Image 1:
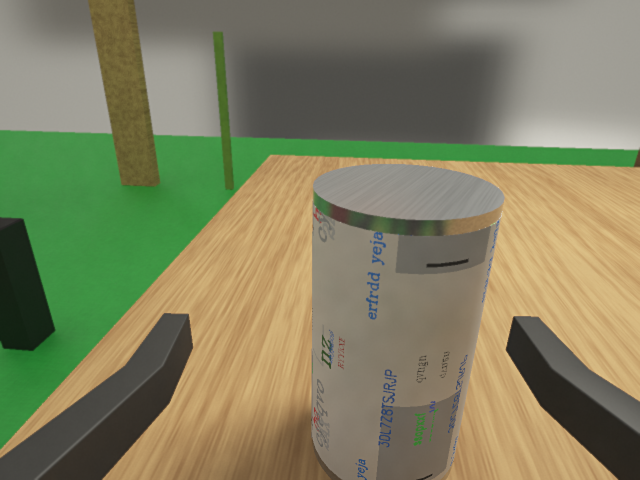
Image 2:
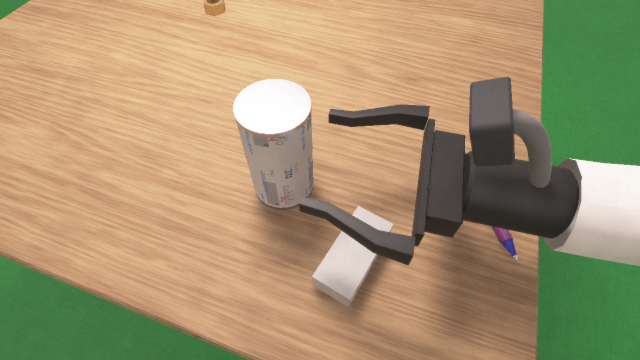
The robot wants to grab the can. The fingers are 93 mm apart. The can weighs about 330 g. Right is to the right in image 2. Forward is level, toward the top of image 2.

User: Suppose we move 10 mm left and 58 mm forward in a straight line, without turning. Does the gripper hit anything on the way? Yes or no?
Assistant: Yes
